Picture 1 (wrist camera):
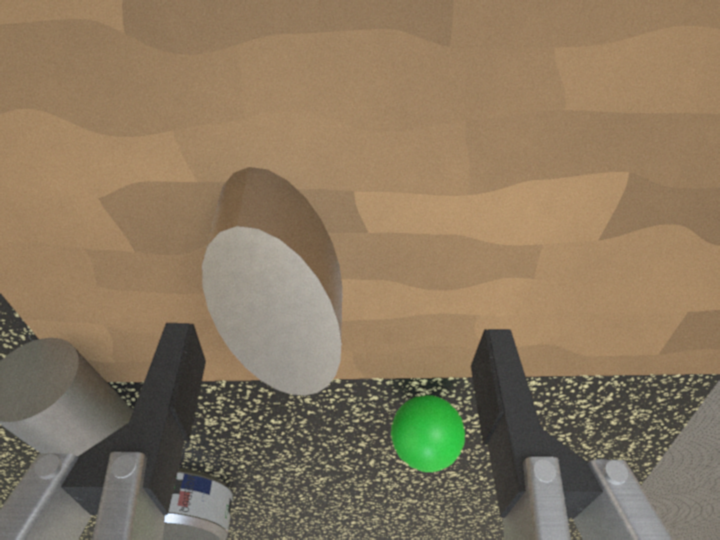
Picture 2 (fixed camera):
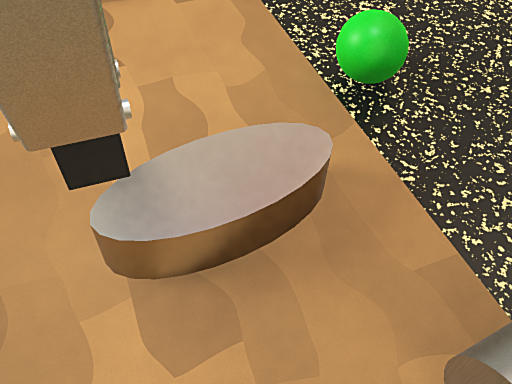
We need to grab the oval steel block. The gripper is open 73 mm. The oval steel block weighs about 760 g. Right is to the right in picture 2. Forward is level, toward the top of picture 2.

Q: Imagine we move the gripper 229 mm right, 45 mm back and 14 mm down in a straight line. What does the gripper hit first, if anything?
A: Nothing
